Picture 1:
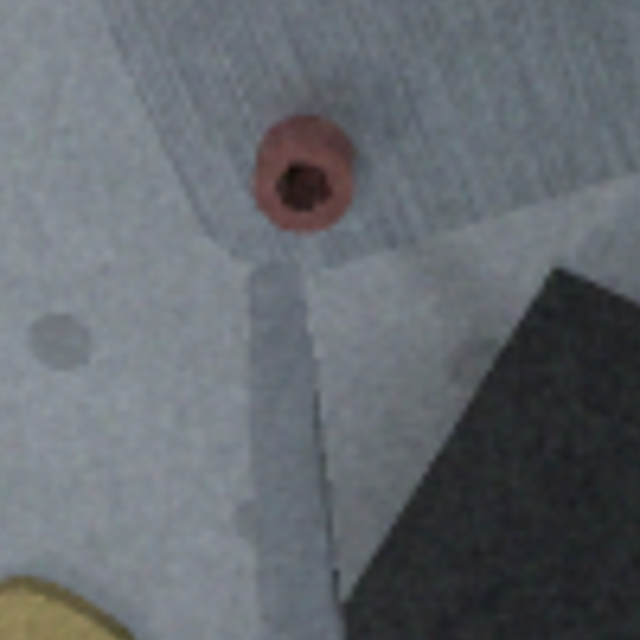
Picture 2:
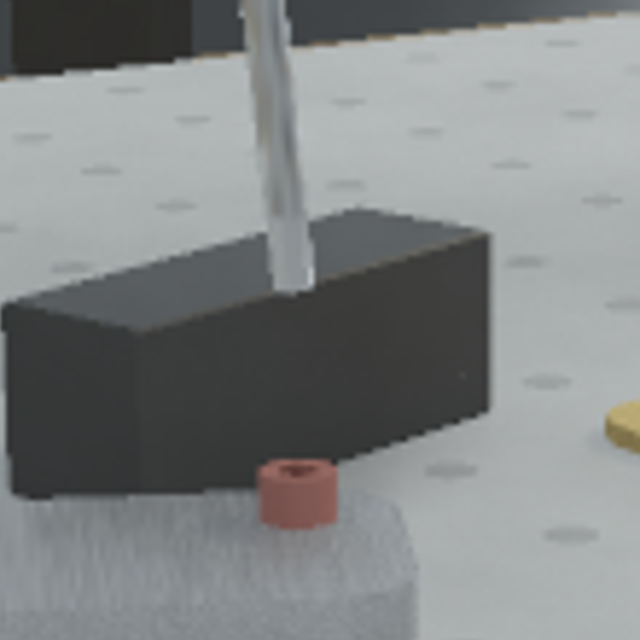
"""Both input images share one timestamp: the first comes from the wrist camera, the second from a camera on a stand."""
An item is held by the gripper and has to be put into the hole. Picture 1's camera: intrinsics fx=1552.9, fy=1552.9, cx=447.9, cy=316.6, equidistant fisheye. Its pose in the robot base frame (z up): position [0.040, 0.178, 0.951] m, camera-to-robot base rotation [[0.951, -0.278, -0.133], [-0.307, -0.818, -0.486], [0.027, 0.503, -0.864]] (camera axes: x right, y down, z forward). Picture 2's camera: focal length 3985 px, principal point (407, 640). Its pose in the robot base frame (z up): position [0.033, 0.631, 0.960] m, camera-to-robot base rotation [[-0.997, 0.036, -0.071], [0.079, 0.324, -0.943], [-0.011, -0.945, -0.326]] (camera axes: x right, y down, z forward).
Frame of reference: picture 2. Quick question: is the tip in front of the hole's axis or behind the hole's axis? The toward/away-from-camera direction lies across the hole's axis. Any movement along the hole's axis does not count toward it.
In front
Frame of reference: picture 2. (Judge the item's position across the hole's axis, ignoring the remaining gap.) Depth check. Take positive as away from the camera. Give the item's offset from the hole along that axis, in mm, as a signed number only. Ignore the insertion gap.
-3.0
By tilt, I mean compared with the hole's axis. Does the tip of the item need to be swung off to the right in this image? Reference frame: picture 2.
No.
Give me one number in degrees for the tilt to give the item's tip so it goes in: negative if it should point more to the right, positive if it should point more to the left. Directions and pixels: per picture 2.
+5.0°
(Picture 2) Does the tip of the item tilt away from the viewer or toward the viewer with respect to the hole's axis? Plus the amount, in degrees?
4.0° toward
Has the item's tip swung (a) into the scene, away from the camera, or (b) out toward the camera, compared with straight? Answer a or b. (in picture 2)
b
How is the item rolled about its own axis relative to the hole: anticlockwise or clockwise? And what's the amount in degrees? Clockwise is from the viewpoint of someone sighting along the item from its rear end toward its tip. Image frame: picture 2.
Hard to tell from this view: somewhere between 31.0° clockwise and 0.0°. I'd look again from closer, or from another side.
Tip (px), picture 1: (275, 284)
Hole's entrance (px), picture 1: (302, 187)
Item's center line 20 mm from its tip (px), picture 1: (285, 419)
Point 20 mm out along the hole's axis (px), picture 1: (290, 281)
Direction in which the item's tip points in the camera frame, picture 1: [-0.13, -0.54, 0.83]
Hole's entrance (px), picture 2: (298, 470)
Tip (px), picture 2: (294, 289)
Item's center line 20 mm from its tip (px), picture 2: (278, 139)
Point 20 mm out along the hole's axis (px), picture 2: (295, 326)
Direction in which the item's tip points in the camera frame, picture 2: [0.10, 0.96, 0.26]
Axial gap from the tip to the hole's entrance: 25.7 mm
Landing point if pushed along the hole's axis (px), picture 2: (298, 476)
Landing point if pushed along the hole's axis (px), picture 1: (293, 162)
